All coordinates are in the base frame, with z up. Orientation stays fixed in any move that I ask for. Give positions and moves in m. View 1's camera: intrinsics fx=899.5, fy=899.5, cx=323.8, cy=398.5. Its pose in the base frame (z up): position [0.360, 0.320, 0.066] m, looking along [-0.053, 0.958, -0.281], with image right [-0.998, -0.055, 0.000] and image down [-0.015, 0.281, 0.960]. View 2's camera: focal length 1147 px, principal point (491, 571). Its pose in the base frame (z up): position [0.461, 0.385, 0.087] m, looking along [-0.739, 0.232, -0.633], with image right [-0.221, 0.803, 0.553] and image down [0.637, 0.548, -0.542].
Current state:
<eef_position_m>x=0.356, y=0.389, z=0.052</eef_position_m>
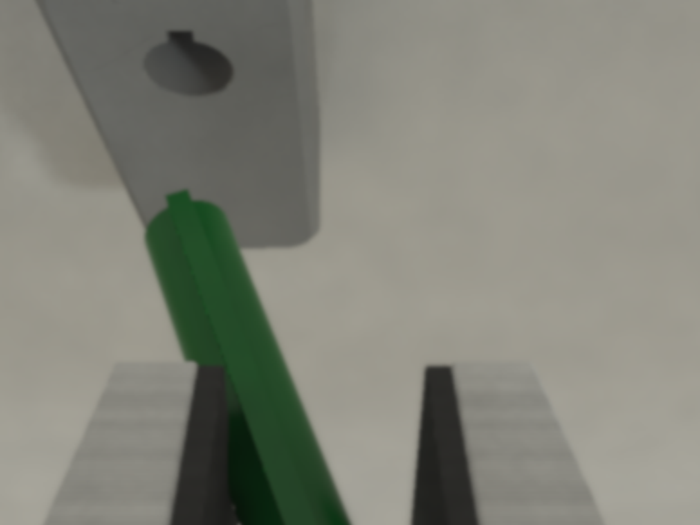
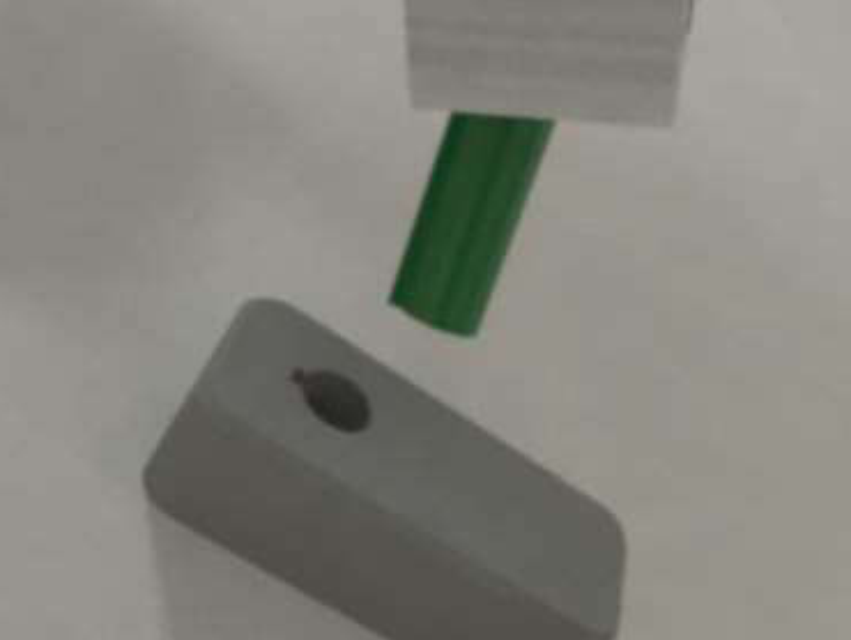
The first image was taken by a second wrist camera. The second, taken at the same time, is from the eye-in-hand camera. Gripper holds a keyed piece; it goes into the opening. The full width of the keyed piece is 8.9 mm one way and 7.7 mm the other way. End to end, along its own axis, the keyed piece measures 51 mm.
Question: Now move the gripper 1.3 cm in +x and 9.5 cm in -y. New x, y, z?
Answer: x=0.369, y=0.294, z=0.052
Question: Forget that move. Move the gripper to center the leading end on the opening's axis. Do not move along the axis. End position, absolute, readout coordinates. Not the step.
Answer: x=0.356, y=0.386, z=0.052
